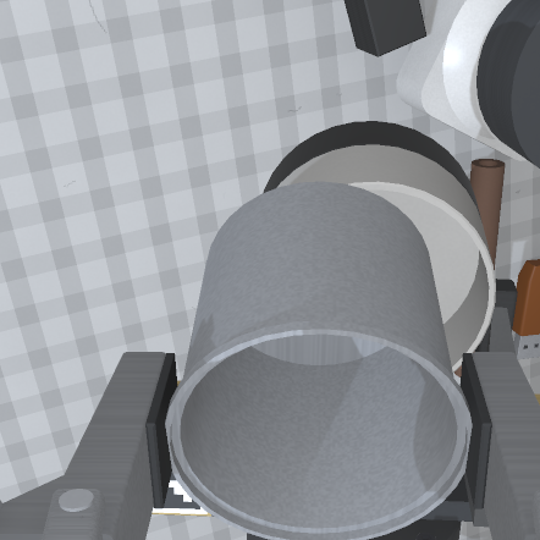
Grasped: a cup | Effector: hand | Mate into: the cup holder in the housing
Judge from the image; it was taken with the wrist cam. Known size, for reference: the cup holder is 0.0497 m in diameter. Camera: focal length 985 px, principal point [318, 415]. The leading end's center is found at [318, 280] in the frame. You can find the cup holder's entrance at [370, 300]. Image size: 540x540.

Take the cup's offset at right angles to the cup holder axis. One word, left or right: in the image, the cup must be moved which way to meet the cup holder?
right
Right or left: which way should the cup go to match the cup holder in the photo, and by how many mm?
Right, 11 mm
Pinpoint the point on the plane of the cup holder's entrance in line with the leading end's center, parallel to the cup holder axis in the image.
[319, 271]
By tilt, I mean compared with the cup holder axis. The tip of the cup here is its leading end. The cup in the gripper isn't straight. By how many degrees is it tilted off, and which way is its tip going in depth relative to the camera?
8°, tip toward the camera
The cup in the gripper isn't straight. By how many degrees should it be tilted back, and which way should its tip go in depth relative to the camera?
8°, tip away from the camera
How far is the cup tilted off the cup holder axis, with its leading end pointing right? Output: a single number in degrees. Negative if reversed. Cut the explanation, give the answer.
-1
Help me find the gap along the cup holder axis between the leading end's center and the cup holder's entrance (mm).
4
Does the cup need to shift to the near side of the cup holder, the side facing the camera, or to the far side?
far
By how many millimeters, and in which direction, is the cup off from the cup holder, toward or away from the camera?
7 mm toward the camera
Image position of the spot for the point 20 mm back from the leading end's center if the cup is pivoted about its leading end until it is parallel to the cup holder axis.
[316, 332]
